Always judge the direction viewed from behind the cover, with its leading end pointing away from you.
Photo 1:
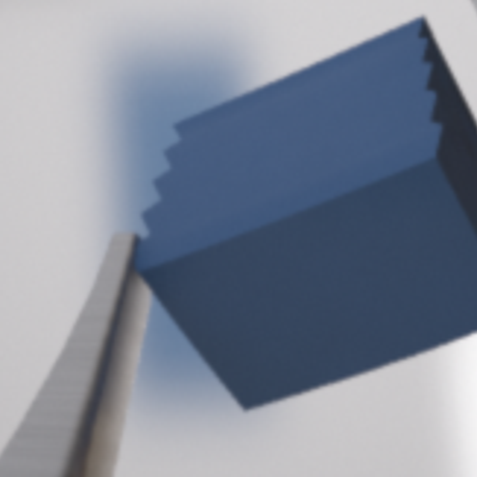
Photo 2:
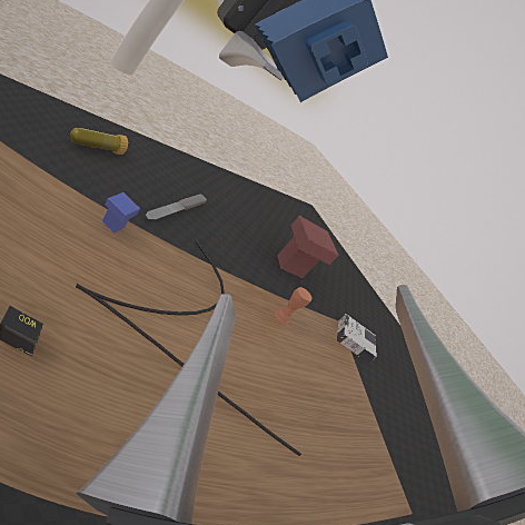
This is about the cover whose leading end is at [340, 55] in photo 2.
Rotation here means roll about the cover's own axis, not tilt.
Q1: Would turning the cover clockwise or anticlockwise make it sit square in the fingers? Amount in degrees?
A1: Clockwise, 23°
